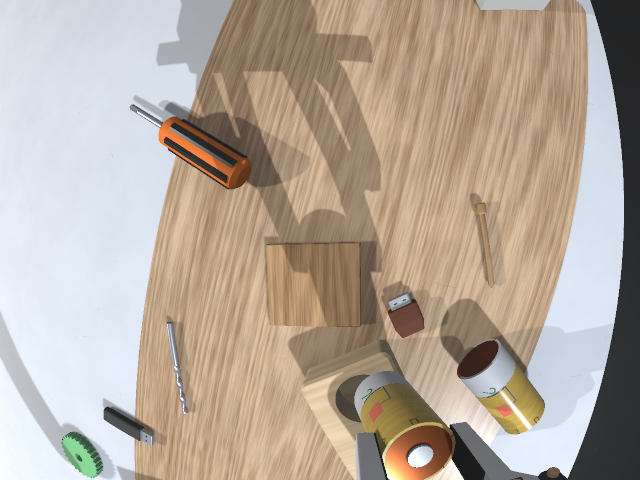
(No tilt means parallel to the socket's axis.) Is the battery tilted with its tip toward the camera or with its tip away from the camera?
It's tilted 2° with its tip away from the camera.
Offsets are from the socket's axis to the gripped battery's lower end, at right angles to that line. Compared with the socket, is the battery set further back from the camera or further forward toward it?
Further forward
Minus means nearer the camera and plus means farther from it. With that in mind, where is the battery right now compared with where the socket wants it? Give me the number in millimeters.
-4.3 mm
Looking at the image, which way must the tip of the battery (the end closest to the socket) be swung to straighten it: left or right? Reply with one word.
right
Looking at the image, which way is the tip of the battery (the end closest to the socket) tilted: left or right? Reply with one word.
left
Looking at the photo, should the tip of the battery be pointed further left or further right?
It should be pointed further right.
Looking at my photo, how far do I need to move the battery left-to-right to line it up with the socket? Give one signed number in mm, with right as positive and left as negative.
-11.1 mm
